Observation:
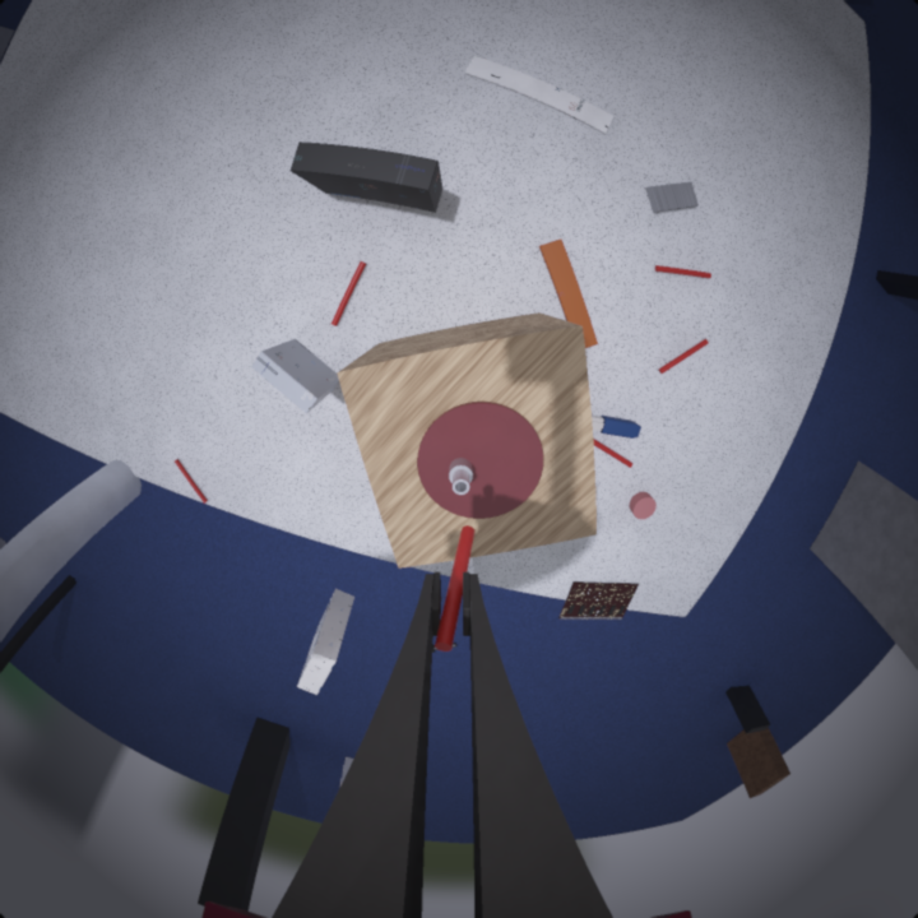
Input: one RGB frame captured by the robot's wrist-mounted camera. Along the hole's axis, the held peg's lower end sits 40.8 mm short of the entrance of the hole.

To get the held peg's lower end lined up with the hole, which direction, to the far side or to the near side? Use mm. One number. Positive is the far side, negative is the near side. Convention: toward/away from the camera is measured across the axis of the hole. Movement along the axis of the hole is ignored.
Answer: -0.1
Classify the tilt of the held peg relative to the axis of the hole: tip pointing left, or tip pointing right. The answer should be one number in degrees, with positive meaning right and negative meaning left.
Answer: 9
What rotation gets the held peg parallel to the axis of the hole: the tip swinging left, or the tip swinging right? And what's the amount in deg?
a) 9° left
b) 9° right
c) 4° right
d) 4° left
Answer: a
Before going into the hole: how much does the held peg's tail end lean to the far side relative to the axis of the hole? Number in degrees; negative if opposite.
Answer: 9
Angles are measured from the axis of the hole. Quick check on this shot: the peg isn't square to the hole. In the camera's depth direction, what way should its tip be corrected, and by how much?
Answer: Away from the camera, 9°
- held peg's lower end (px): (468, 530)
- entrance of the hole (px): (461, 487)
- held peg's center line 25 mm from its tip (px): (459, 573)
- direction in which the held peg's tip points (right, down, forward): [0.16, -0.55, 0.82]
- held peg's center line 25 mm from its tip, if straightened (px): (469, 566)
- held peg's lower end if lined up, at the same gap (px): (461, 530)
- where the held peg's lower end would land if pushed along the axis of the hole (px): (466, 487)
